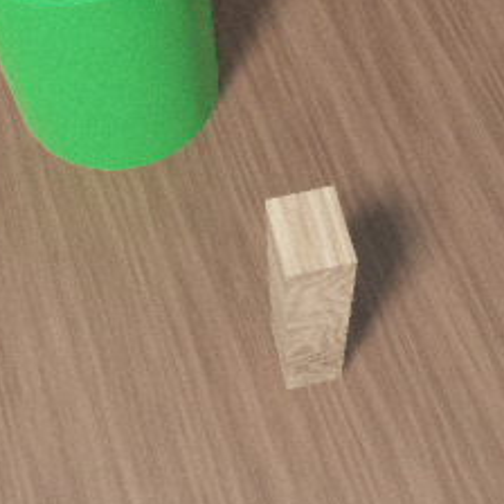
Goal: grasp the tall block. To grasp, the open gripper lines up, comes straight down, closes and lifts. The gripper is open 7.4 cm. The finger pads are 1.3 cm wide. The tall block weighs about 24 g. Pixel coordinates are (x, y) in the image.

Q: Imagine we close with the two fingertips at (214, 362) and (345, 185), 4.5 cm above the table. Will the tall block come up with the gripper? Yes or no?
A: No
